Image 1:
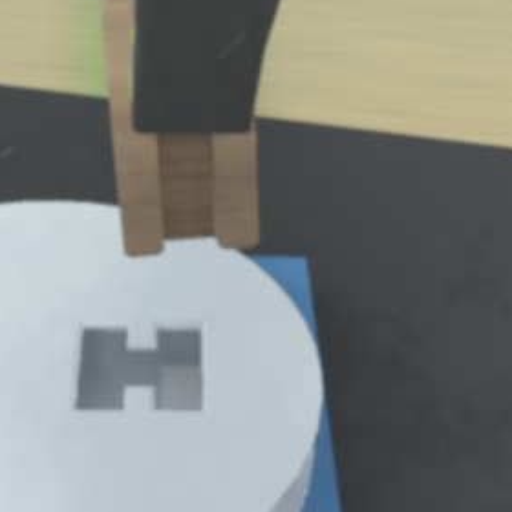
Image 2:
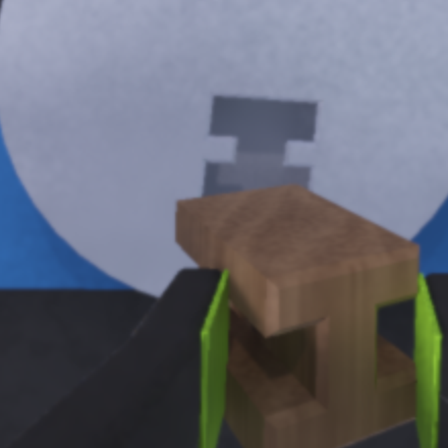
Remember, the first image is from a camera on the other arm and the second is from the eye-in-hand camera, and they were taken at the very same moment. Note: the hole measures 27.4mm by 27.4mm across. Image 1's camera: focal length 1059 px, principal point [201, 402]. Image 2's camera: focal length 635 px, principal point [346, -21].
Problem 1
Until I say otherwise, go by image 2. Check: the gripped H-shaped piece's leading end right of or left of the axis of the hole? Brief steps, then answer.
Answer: Tip at [235, 254], hole at [261, 153]
Gap along the axis ≈ 40.7 mm
Pushed straight in, it lands at [226, 188]
Its miss has a component of 41.7 px left
Scale that way ≈ 4.02 px/mm
Offset = 41.7 / 4.02 = 10.4 mm
Answer: left
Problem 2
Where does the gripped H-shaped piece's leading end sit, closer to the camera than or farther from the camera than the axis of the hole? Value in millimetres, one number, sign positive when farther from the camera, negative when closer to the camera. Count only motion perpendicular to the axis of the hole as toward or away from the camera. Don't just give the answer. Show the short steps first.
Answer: Image 2: tip at [235, 254], hole at [261, 153]
Image 1: tip at [186, 233], hole at [140, 363]
Let g be the gap along the axis, d the offset away from image 2's camera, and s the offset to the right in image 2
s ≈ -10.4 mm
In image 2 it looks 15.7 mm out along the axis: 0.26 g + 0.96 d + 0.11 s = 15.7
In image 1 it looks 24.2 mm out along the axis: 0.73 g + 0.2 d + 0.65 s = 24.2
Solving: g = 40.6 mm, d = 6.5 mm
Answer: 6.5
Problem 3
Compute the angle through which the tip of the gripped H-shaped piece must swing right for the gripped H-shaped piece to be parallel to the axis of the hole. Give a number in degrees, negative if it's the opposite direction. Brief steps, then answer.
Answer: Tip at [235, 254]
30 mm back along its center line: [308, 318]
If it were straight, that would be at [246, 339]
The difference has a component of 65.3 px right
At about 6.97 px/mm, that's 65.3 / 6.97 = 9.4 mm
Its rear end leans asin(9.4 / 30) = 18° that way, so its tip points left
Answer: 18
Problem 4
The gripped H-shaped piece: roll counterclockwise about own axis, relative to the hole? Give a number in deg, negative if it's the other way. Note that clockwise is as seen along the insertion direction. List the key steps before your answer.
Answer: Across its tip, its midline runs from [234, 313] to [236, 196]
Matched to the hole, that would run from [229, 314] to [240, 196]
So it's rolled about 5° counterclockwise
Answer: 5
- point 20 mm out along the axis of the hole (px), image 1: [139, 292]
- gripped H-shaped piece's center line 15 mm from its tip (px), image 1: [181, 154]
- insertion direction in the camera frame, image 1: [-0.03, 0.70, 0.71]
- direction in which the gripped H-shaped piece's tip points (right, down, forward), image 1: [0.06, 0.89, 0.46]
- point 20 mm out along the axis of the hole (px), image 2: [269, 175]
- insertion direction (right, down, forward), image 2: [-0.22, 0.01, 0.97]
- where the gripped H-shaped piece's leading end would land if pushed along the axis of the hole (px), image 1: [183, 387]
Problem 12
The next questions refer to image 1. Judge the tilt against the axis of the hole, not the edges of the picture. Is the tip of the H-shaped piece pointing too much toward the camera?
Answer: Yes
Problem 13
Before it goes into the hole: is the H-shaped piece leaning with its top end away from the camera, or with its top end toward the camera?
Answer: away
